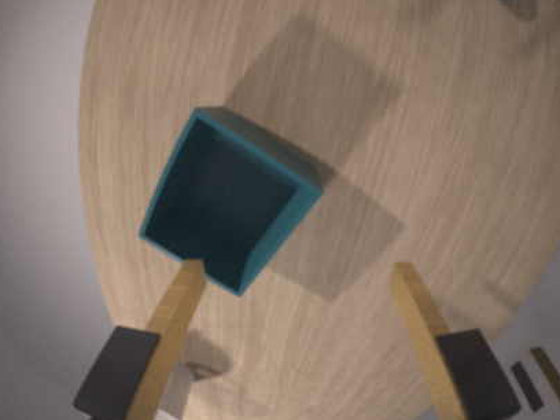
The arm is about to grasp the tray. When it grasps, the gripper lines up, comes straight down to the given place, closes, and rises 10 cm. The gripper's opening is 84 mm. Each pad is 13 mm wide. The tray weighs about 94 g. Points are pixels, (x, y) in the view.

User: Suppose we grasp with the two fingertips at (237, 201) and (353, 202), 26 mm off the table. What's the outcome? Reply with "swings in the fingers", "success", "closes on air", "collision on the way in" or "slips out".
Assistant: success
